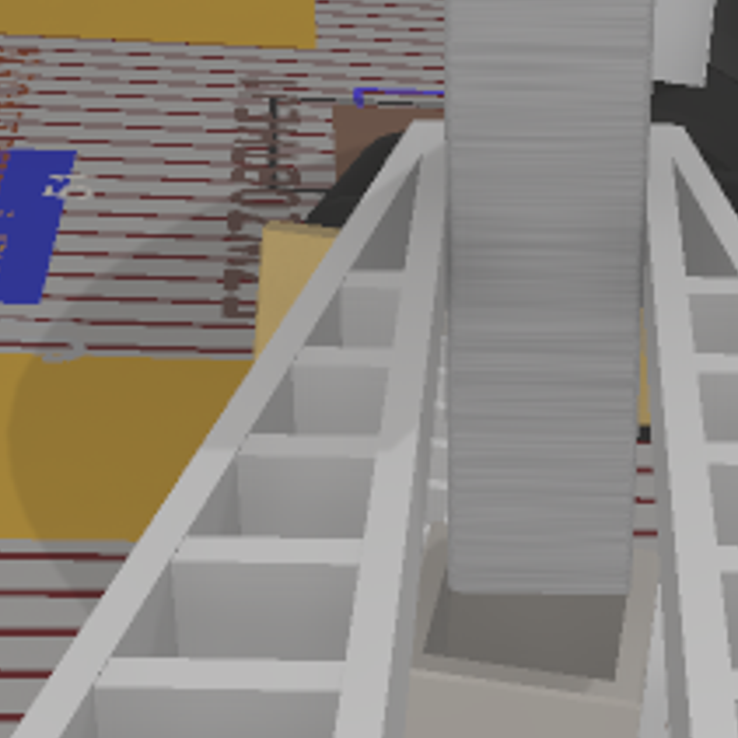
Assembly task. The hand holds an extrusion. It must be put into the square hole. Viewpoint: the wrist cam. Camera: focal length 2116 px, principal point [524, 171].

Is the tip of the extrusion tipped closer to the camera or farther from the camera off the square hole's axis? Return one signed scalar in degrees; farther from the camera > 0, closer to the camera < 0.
-1.1
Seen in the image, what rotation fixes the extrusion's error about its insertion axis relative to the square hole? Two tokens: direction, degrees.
clockwise 6.8
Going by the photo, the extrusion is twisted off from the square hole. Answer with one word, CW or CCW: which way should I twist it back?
CW
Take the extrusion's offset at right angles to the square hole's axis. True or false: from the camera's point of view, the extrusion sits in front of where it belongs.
False
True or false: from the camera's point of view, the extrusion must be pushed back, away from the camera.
False
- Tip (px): [540, 538]
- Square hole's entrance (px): [530, 606]
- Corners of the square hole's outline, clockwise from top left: [454, 537], [632, 562], [614, 681], [422, 653]
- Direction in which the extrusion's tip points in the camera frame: [-0.01, 0.90, 0.44]
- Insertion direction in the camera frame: [-0.07, 0.89, 0.46]
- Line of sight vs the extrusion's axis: 54.1°
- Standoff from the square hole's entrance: 3.8 mm
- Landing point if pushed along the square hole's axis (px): [537, 574]
